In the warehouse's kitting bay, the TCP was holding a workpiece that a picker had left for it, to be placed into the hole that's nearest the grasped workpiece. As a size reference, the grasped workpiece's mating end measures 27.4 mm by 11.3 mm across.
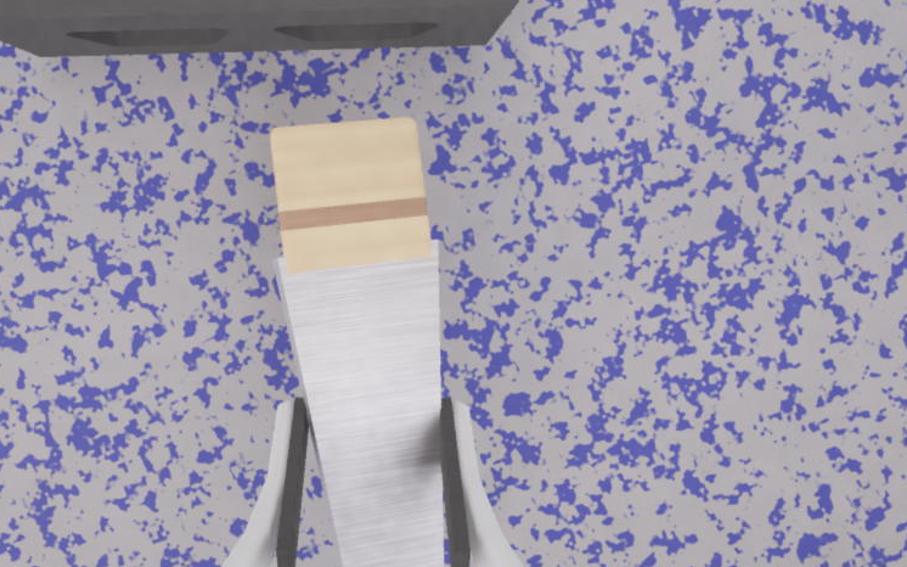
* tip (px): [339, 128]
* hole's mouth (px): [356, 32]
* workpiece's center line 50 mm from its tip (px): [371, 394]
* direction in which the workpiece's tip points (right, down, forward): [-0.12, -0.99, 0.05]
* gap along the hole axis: 18 mm
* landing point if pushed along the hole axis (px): [337, 30]
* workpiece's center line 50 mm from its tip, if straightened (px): [345, 390]
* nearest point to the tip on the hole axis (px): [358, 129]
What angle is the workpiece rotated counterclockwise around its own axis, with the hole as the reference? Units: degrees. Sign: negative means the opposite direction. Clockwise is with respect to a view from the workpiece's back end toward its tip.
-13
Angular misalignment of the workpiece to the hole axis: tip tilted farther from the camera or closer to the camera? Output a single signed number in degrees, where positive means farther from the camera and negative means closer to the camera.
6
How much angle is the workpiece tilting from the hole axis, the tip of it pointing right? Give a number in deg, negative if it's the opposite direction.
-6
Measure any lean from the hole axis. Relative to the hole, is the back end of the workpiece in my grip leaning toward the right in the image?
Yes
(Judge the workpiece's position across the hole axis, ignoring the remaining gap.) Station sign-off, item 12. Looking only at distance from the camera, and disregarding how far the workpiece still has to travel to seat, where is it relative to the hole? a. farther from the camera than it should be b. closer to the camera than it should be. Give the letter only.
b
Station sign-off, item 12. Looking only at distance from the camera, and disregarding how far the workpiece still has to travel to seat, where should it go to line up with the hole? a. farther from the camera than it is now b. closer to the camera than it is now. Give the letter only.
a
